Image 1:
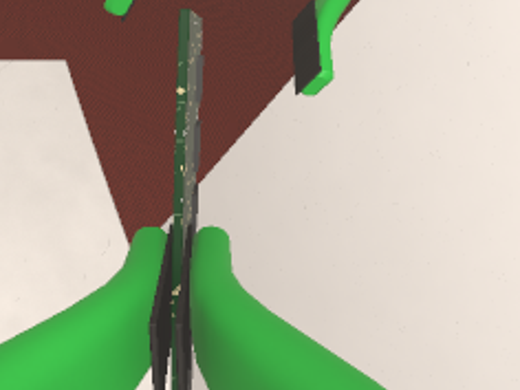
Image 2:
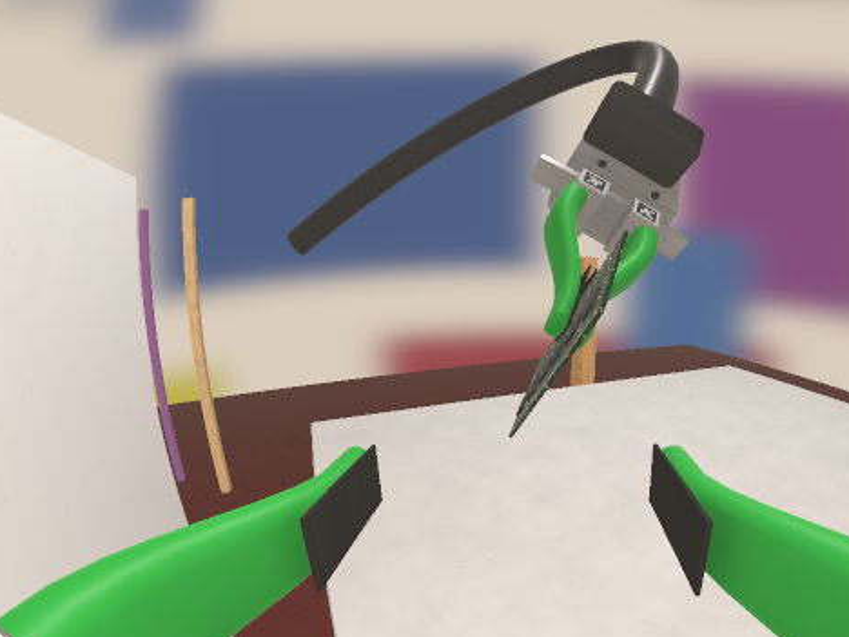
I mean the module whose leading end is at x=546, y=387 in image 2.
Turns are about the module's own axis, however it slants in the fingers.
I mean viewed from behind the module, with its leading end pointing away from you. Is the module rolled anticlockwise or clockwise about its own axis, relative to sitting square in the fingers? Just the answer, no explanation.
Clockwise
